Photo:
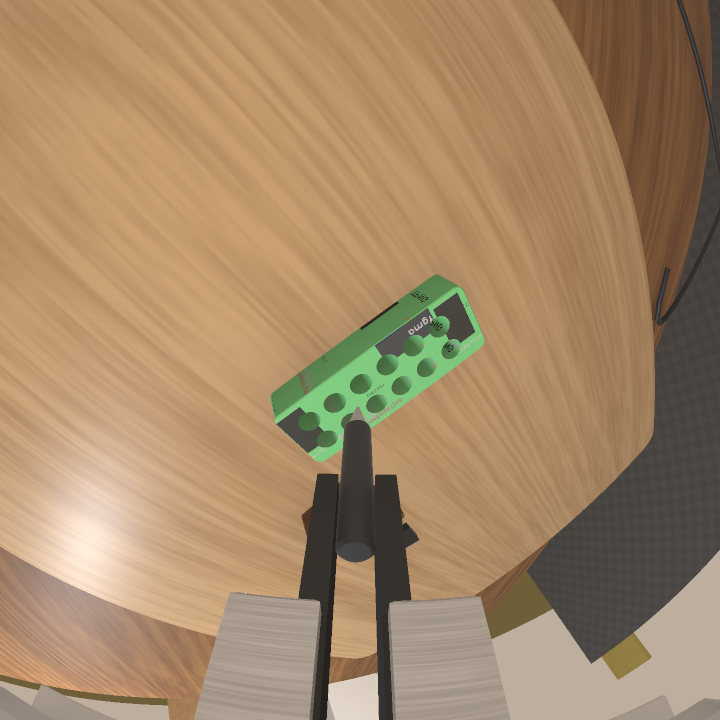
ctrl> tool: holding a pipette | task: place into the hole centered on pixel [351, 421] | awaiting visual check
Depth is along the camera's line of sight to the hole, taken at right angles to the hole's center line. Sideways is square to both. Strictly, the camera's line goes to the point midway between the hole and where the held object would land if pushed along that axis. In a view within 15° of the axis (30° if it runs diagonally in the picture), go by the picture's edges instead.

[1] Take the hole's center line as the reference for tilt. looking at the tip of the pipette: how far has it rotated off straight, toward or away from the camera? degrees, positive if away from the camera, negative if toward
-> +14°
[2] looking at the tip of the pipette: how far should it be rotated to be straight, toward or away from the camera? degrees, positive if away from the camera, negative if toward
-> -14°
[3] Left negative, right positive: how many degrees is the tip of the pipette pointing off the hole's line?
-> 14°
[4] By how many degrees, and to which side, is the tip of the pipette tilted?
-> 14° to the right
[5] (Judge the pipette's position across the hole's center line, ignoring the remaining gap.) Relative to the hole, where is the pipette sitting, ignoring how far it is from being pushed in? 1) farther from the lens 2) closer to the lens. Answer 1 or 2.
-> 2
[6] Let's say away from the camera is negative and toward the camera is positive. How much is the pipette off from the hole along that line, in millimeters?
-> +11.6 mm
